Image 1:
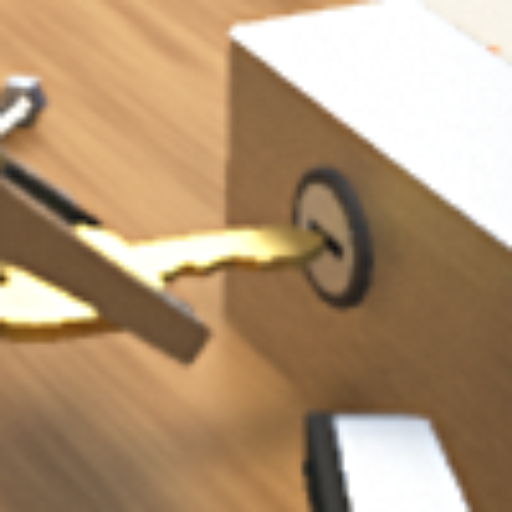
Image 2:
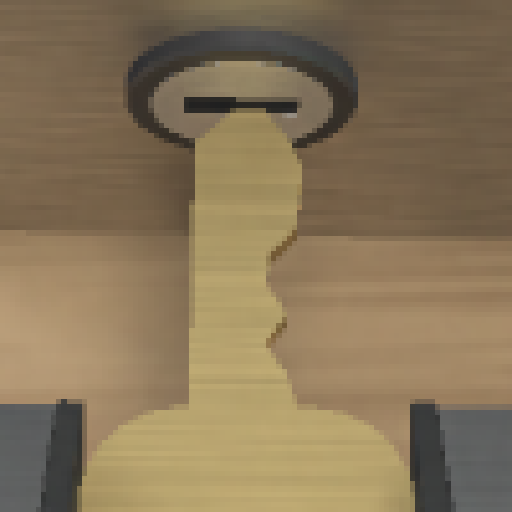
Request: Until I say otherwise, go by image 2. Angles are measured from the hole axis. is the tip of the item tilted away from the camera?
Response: yes

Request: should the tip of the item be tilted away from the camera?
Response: no

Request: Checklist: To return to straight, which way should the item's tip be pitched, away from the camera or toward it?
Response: The tip should be pitched 3° toward the camera.

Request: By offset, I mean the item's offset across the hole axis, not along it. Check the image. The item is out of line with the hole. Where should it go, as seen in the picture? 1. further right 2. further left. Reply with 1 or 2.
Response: 2

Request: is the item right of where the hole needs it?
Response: yes

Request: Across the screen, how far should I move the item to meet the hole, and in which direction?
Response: 0.6 mm to the left
